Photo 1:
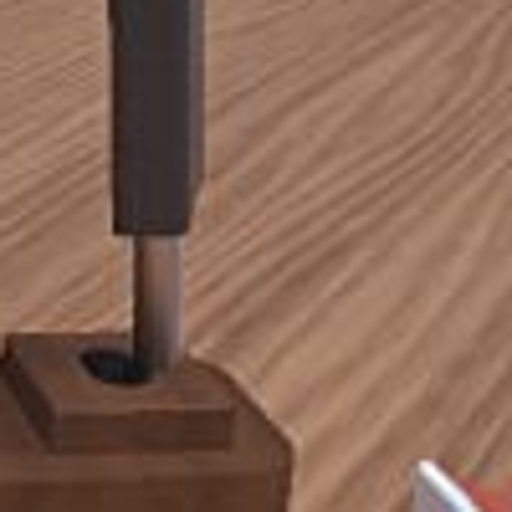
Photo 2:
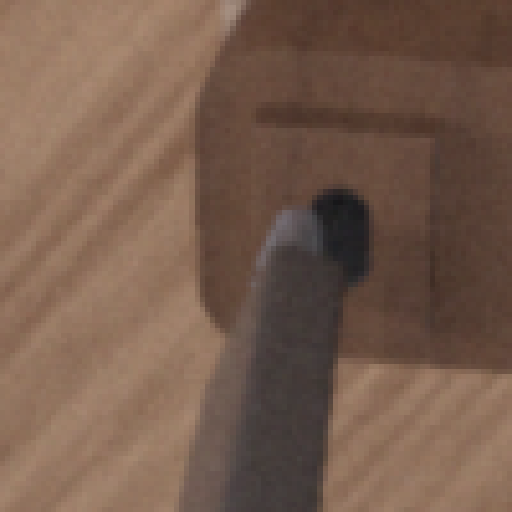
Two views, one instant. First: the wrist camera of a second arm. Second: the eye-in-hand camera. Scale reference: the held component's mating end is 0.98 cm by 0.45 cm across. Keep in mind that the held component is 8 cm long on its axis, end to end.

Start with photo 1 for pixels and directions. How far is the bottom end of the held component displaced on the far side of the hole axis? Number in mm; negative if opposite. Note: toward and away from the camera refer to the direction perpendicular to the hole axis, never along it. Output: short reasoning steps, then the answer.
Photo 1: leading end at (159, 353), hole at (114, 366)
Photo 2: leading end at (288, 248), hole at (340, 238)
Let g be the gap along the axis, d the offset away from photo 1's camera, and s the offset to the right in photo 1
s ≈ 4.3 mm
In photo 1 it looks 1.6 mm out along the axis: 0.95 g + 0.33 d = 1.6
In photo 2 it looks 2.3 mm out along the axis: 0.54 g + 0.84 d - 0.05 s = 2.3
Solving: g = 0.8 mm, d = 2.5 mm
Answer: 2.5
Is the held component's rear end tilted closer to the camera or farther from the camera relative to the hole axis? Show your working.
If it were straight, the held component would be seen about 71° from end-on
It's seen about 66° from end-on
Its rear end leans 71 - 66 = 5° closer to the camera, so its leading end points farther from the camera
Answer: Closer
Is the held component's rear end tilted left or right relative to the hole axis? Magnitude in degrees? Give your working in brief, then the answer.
Leading end at (159, 353)
30 mm back along its center line: (158, 62)
If it were straight, that would be at (183, 55)
The difference has a component of 25.3 px left
At about 10.74 px/mm, that's 25.3 / 10.74 = 2.4 mm
Its rear end leans asin(2.4 / 30) = 5° that way, so its leading end points right
Answer: 5 deg left
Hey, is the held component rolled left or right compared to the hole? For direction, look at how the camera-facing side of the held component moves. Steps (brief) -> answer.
Across its leading end, its midline runs from (137, 352) to (181, 354)
Matched to the hole, that would run from (138, 356) to (180, 350)
So it's rolled about 22° left
Answer: Left
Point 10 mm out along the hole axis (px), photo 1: (121, 270)
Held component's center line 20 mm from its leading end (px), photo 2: (269, 360)
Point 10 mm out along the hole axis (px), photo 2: (322, 296)
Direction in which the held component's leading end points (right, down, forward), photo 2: [-0.06, -0.33, 0.94]
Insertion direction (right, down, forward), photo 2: [0.05, -0.38, 0.92]
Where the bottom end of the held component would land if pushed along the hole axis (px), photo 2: (290, 244)
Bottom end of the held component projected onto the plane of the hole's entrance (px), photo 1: (158, 361)
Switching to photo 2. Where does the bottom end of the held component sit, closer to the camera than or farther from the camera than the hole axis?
Farther
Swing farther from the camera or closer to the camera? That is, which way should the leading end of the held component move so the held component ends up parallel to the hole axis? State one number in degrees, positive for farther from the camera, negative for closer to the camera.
-5
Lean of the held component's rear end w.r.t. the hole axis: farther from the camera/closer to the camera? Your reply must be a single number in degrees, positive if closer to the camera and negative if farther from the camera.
5
